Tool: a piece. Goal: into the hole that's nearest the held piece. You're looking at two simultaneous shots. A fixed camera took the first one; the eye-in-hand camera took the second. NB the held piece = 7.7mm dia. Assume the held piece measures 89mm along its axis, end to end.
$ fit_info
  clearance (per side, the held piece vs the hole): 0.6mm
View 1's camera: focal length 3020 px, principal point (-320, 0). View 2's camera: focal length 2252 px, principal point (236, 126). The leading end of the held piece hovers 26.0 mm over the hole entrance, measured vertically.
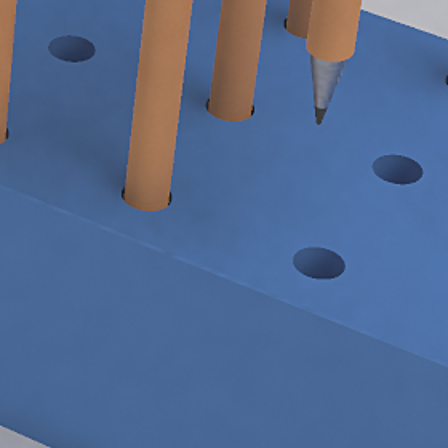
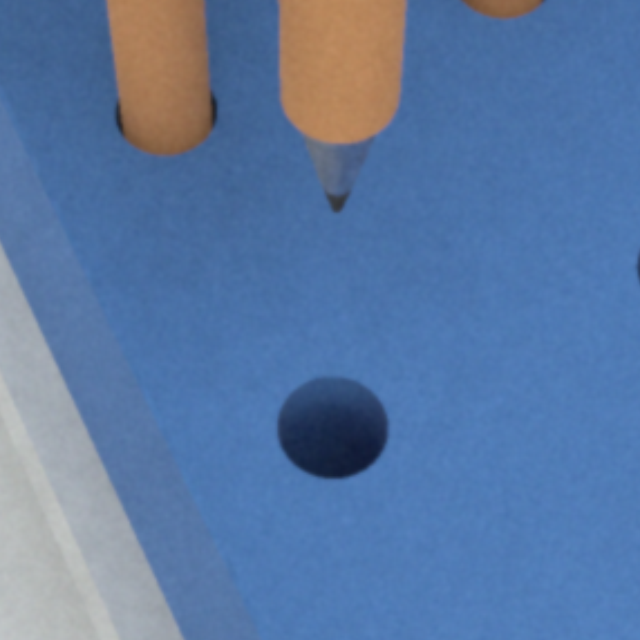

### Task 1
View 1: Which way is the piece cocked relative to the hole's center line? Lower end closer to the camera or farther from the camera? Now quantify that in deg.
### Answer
0°

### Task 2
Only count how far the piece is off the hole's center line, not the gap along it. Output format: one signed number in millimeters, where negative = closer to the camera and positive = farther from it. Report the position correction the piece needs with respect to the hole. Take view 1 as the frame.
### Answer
-3.6
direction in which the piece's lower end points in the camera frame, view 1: [-0.01, 0.84, 0.55]
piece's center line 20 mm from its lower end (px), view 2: (341, 49)
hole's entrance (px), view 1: (318, 263)
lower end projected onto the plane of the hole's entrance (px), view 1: (299, 247)
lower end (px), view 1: (318, 123)
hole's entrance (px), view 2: (332, 427)
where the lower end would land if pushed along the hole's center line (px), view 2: (332, 369)
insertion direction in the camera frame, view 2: [0.02, 0.53, 0.85]
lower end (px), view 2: (336, 208)
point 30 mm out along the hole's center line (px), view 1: (341, 119)
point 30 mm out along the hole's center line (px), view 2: (337, 243)
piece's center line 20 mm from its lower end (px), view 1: (333, 22)

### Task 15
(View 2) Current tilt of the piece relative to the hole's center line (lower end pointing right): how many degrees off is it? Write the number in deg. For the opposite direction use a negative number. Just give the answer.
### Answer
0
